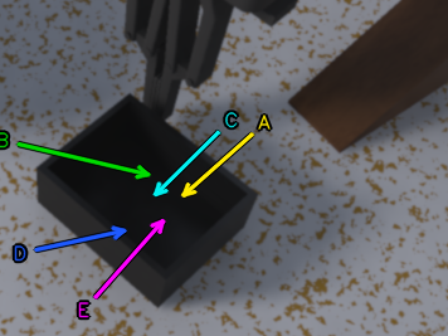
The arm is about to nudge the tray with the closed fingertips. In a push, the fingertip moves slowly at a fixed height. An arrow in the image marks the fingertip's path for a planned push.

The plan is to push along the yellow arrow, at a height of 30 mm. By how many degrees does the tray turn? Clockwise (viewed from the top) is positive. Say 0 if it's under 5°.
15
